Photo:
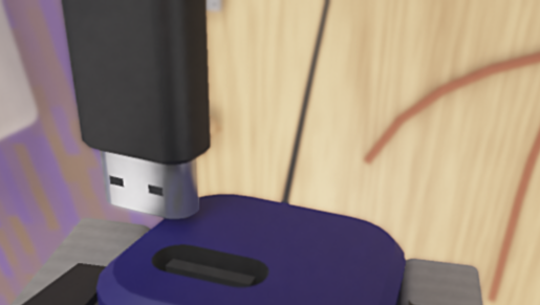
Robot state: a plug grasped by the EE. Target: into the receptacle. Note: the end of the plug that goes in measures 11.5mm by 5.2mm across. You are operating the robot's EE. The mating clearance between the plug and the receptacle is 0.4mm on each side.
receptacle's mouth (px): (210, 264)
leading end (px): (152, 204)
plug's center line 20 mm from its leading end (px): (136, 24)
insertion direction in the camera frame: [-0.11, 0.86, 0.49]
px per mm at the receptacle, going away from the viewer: 5.1
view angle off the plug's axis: 65.5°
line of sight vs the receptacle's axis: 58.5°
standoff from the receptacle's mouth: 1 mm
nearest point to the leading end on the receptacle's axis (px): (210, 258)
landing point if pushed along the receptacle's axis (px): (153, 210)
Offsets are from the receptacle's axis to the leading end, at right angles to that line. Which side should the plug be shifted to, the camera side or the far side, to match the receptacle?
The camera side, 13 mm.
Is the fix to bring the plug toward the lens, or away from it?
Toward the lens, 13 mm.
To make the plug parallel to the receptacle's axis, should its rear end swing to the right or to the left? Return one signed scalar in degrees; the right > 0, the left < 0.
1.4
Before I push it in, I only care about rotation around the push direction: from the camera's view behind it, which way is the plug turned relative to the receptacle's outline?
Clockwise
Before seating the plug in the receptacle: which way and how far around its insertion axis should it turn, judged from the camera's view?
counterclockwise 6.5°
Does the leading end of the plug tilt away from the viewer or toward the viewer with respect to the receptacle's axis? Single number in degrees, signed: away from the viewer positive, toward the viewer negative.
-0.9
